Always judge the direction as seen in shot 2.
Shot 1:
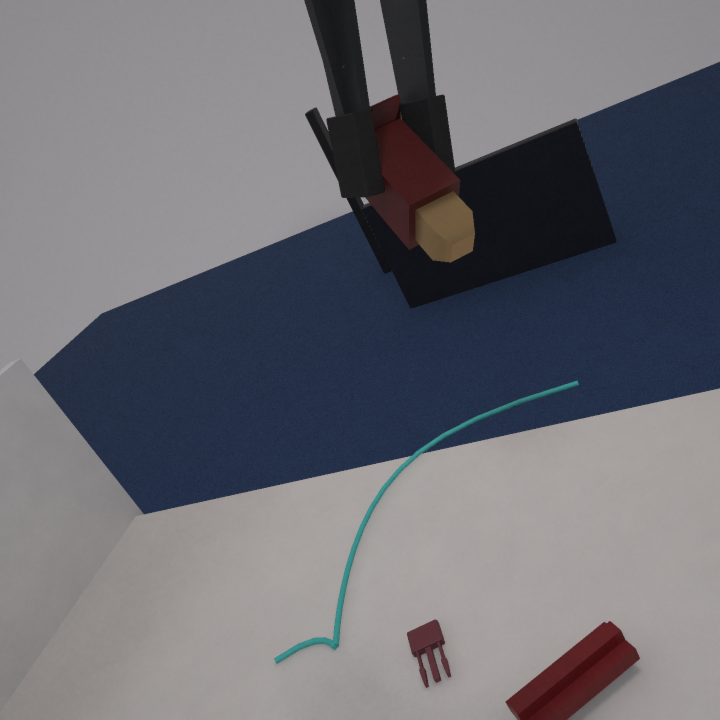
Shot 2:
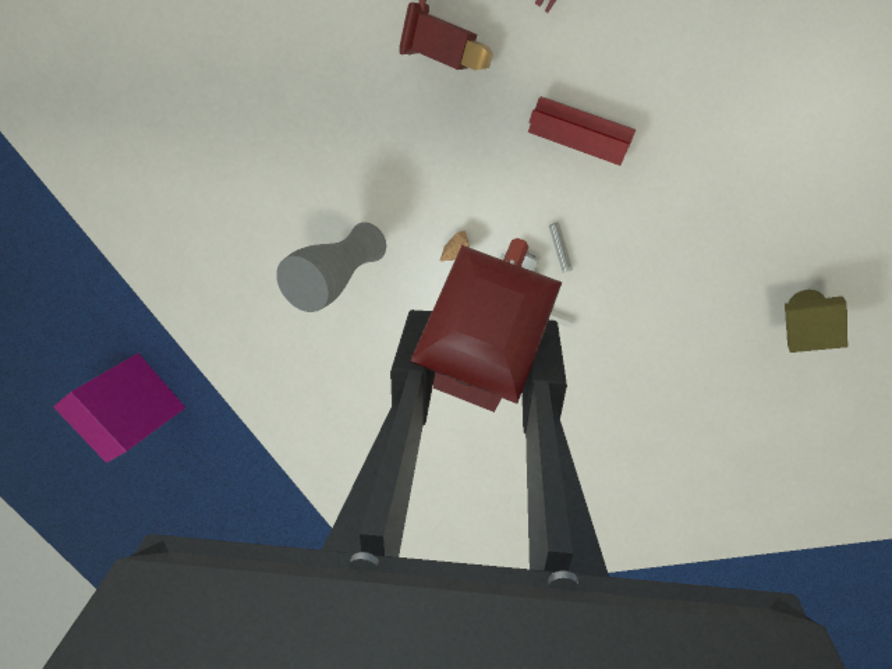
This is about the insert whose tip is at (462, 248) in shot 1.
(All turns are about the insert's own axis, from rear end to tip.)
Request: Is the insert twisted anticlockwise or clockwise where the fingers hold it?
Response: Clockwise
